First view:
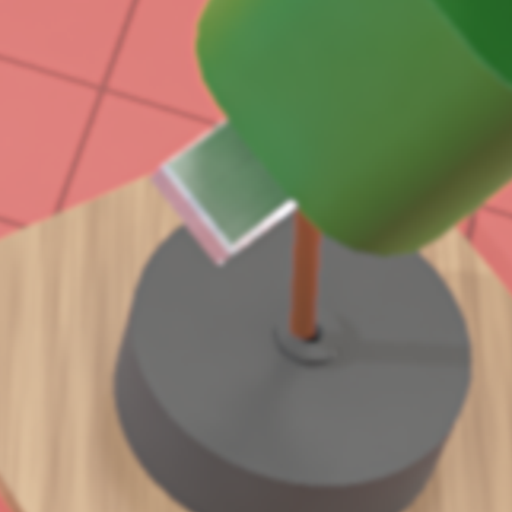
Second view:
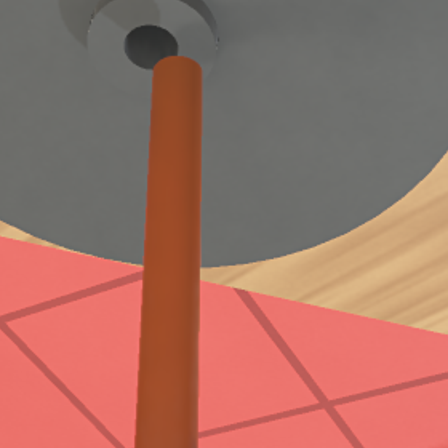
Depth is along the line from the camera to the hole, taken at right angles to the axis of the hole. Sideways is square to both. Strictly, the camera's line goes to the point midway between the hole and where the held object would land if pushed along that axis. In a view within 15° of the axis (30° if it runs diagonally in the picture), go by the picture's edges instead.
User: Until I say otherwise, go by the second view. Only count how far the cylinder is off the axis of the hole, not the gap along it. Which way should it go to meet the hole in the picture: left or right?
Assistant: Left

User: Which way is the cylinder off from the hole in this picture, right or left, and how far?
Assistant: Right, 2.7 mm

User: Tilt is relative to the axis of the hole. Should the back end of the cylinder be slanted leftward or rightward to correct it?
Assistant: It should be slanted leftward.

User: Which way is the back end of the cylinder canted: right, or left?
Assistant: It's canted right.

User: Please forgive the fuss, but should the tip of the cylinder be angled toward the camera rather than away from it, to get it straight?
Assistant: No

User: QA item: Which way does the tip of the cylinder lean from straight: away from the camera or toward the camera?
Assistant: The tip leans 8° toward the camera.
